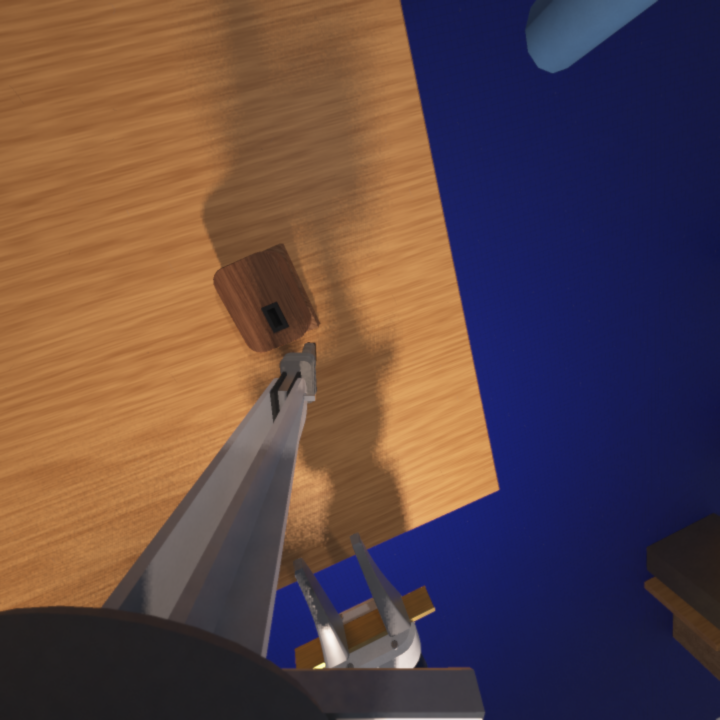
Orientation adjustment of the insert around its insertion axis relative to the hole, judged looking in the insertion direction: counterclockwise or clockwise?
counterclockwise

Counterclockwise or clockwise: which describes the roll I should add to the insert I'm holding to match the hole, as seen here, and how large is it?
Counterclockwise, 22°.

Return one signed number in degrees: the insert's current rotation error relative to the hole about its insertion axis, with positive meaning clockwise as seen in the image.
22

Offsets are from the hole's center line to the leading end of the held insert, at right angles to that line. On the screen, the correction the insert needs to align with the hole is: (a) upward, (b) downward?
(a) upward

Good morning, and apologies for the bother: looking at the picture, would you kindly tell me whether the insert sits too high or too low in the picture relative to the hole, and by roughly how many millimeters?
Too low, by 20 mm

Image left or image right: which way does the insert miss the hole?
Image right
